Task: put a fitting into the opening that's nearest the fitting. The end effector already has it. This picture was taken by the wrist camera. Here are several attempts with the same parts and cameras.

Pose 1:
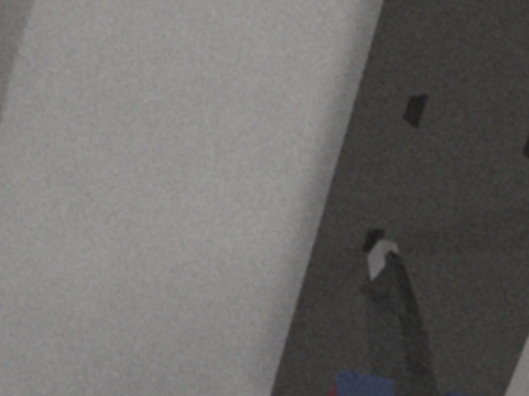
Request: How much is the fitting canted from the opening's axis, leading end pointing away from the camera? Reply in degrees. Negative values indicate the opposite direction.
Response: -6
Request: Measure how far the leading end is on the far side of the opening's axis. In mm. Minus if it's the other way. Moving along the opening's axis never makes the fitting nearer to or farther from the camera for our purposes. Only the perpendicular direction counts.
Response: 0.3
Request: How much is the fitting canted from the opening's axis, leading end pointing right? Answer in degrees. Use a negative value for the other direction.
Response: -5
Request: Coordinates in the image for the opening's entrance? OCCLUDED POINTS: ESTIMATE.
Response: [373, 242]
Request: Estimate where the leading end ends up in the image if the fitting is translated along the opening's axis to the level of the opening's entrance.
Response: [380, 244]
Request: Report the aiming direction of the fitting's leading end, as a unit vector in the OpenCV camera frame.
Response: [-0.02, -0.49, 0.87]
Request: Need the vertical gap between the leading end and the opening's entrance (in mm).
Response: 3.9

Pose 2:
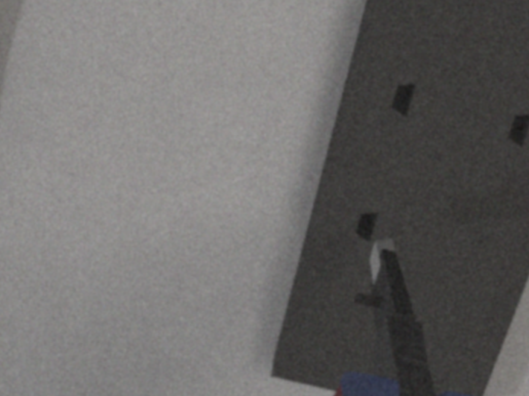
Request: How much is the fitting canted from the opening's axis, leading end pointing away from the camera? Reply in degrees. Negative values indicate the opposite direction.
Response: -1
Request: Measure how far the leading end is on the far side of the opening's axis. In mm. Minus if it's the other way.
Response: 0.2
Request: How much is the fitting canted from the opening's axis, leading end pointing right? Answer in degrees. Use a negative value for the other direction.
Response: -3
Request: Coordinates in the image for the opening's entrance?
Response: [366, 225]
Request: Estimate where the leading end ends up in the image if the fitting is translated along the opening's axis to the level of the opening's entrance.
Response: [378, 226]
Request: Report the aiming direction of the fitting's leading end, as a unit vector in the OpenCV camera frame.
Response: [-0.02, -0.49, 0.87]
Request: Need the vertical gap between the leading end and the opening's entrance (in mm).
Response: 11.4

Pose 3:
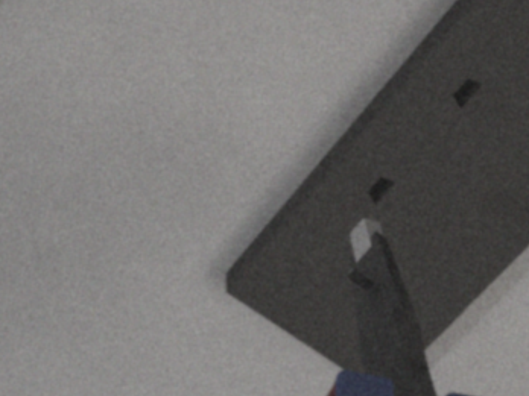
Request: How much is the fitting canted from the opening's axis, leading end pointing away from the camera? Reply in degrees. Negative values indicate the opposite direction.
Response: -2
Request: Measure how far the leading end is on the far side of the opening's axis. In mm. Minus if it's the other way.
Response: -3.9
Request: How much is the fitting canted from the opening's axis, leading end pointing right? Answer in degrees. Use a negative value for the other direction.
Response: 1
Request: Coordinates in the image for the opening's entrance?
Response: [379, 189]
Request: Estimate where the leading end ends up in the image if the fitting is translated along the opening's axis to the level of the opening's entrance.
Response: [349, 177]
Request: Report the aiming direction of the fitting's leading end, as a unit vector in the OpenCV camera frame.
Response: [-0.07, -0.56, 0.83]
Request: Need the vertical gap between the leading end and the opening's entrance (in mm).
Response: 22.5

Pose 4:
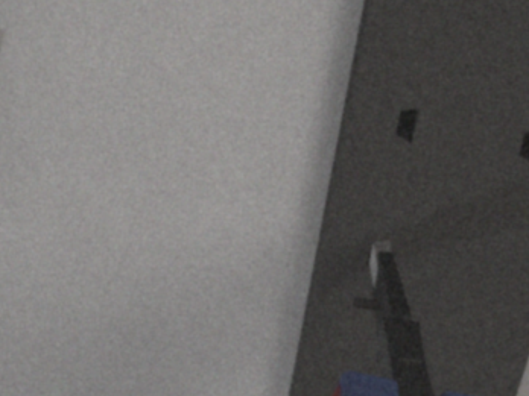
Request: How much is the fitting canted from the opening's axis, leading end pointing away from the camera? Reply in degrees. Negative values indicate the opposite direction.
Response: 1
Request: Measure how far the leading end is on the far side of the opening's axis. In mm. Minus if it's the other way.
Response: -1.4
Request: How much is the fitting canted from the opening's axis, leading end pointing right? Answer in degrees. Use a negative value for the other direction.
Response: 0
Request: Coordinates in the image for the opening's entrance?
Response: [377, 256]
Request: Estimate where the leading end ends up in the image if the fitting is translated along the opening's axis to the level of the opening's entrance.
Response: [378, 248]
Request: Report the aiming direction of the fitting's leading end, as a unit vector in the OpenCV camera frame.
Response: [-0.02, -0.49, 0.87]
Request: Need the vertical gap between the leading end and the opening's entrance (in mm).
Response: 1.8

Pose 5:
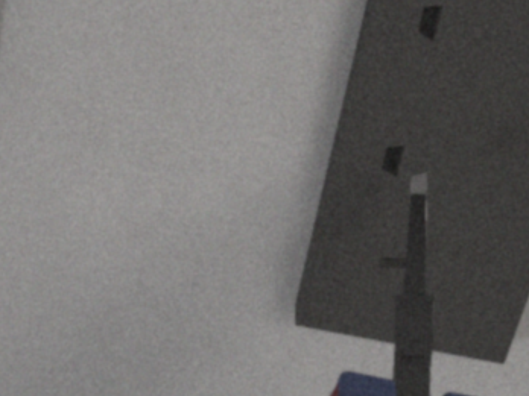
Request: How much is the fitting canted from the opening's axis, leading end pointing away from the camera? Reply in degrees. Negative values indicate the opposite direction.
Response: -12
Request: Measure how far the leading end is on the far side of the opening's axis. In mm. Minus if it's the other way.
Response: 1.5
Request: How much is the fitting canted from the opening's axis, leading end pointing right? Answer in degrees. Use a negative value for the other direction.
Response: 10
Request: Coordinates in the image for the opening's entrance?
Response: [392, 159]
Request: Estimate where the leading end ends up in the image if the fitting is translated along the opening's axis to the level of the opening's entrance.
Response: [412, 162]
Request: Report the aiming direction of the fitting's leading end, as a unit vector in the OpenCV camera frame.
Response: [0.10, -0.69, 0.72]
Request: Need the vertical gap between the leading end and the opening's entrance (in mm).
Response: 11.5
